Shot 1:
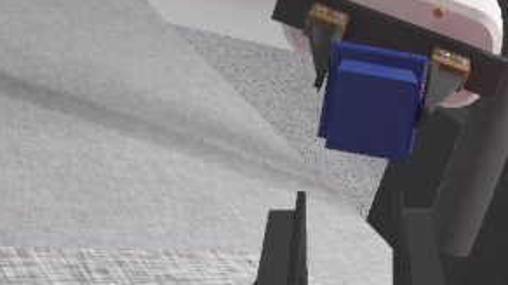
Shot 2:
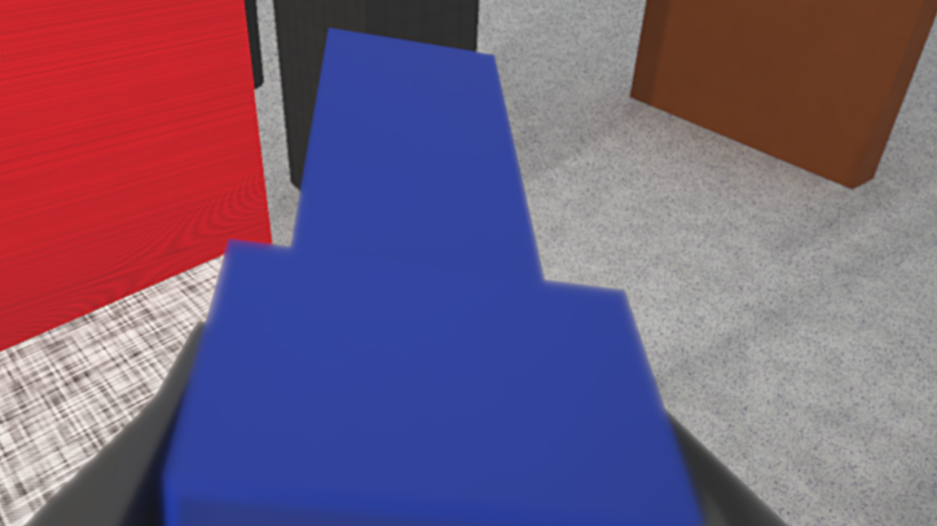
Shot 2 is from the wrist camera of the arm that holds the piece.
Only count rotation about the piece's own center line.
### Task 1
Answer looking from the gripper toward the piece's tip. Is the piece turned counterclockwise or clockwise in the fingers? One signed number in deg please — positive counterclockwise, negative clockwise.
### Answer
-10

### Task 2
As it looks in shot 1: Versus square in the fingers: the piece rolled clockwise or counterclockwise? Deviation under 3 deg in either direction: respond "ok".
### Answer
counterclockwise

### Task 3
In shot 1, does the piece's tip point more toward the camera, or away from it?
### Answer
toward

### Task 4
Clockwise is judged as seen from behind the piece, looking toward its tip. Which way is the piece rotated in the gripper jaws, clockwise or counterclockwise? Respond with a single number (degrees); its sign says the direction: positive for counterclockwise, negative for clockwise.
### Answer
-10

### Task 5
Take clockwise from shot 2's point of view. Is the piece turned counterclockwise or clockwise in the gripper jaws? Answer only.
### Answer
clockwise
